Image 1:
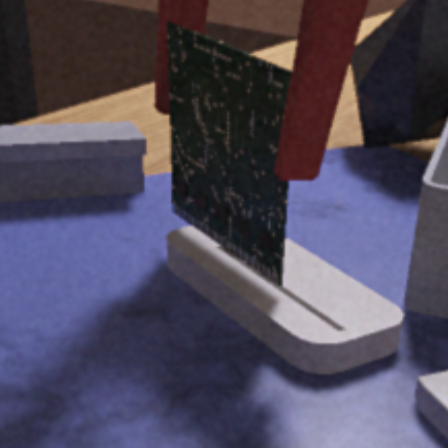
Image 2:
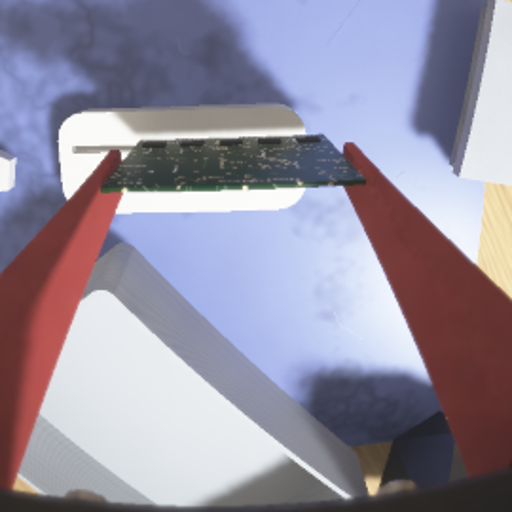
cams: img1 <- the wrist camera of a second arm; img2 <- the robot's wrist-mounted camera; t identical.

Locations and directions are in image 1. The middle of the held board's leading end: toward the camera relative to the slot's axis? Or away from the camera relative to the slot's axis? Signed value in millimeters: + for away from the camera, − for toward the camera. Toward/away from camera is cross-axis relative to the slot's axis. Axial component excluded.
21.6
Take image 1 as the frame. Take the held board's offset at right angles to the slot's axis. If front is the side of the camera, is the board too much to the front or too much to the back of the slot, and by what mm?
Too much to the back, 21.6 mm.
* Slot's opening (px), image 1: x=276, y=284
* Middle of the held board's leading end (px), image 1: x=223, y=246
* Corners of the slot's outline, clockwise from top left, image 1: x=215, y=247, x=223, y=245, x=346, y=329, x=338, y=331
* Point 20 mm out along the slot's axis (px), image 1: x=279, y=229
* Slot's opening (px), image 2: x=160, y=147
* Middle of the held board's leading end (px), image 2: x=231, y=139
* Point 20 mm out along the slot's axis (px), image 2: x=153, y=159
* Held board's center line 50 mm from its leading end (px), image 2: x=232, y=171
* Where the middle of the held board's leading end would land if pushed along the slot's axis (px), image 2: x=231, y=137
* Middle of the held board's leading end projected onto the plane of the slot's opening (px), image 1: x=223, y=256
